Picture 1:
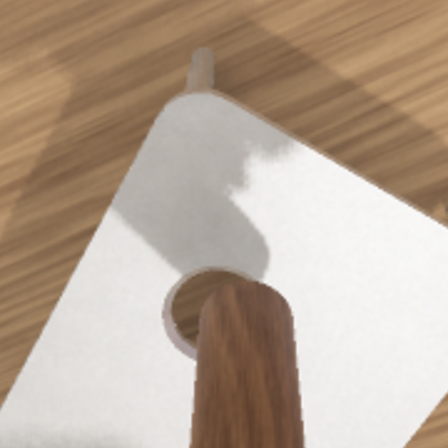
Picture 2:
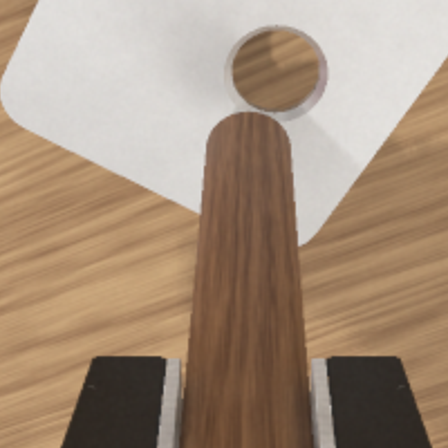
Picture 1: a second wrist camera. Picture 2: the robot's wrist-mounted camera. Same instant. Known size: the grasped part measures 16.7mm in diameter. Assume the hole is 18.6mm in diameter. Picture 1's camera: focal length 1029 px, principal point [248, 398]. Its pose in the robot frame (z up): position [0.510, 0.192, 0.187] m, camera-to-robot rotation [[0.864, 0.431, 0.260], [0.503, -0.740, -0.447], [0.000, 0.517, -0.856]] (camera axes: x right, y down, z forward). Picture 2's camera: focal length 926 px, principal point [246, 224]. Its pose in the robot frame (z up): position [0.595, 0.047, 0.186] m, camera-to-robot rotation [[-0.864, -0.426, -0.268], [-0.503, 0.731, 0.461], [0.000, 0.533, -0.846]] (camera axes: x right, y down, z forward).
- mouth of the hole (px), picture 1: [217, 316]
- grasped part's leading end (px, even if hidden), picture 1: [246, 319]
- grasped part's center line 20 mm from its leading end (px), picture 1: [246, 374]
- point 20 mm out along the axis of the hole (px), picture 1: [214, 366]
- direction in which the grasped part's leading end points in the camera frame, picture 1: [-0.01, -0.52, 0.86]
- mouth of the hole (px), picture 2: [275, 75]
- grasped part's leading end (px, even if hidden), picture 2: [248, 146]
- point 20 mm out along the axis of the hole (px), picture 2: [278, 117]
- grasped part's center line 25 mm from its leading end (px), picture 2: [248, 212]
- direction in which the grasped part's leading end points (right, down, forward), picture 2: [0.01, -0.53, 0.85]
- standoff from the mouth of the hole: 17 mm
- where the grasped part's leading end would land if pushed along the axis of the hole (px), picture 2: [248, 110]
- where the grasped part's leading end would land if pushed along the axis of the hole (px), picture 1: [246, 280]

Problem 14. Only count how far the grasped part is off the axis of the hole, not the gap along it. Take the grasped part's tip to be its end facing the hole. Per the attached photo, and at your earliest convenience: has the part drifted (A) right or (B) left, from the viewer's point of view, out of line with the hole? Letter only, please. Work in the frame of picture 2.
B

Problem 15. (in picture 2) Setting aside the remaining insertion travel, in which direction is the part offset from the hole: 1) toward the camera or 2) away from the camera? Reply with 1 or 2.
2

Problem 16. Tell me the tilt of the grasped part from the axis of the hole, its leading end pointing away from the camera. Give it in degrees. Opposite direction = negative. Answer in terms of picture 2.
0

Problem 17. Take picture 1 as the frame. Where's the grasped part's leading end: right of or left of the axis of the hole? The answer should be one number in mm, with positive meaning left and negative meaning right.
-5
